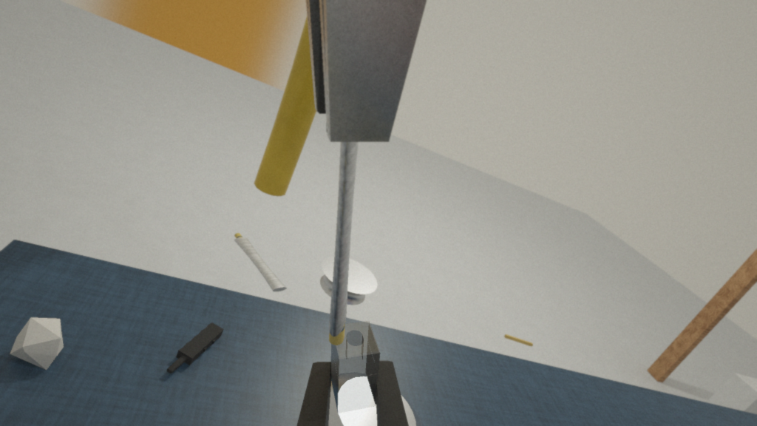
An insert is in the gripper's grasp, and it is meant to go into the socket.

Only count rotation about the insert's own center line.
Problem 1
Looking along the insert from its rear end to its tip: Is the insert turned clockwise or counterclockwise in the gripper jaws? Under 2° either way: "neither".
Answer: clockwise
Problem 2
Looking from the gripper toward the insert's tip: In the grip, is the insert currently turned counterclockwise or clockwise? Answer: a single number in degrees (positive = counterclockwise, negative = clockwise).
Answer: -19.2
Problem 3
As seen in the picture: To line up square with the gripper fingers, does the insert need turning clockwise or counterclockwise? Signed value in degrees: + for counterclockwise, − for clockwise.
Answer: 19.2
